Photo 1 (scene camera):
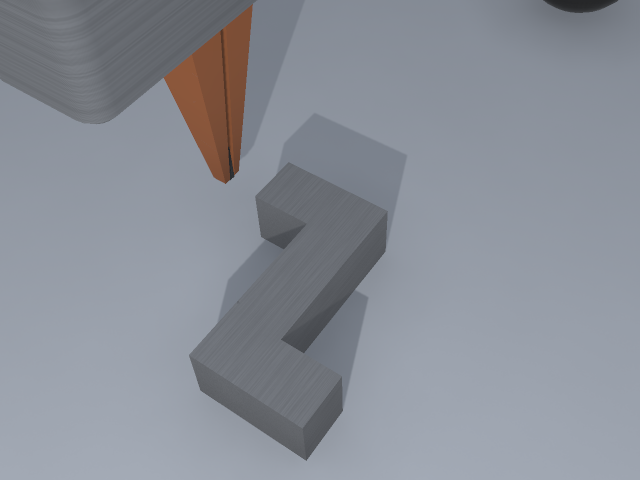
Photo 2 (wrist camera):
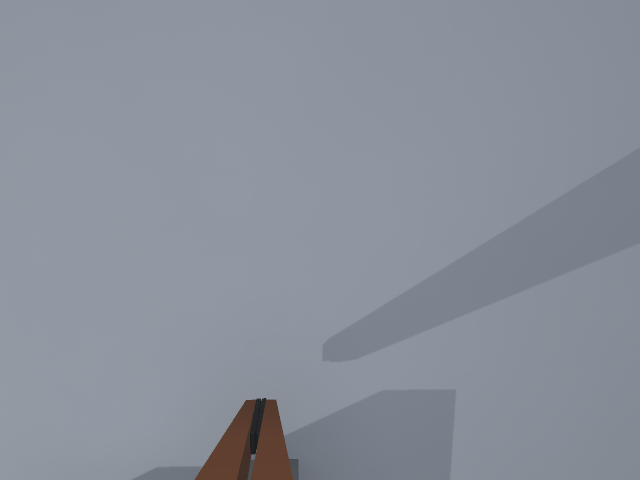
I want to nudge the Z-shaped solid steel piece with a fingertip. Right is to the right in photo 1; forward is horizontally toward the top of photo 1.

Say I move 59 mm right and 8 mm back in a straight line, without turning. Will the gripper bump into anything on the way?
Yes.
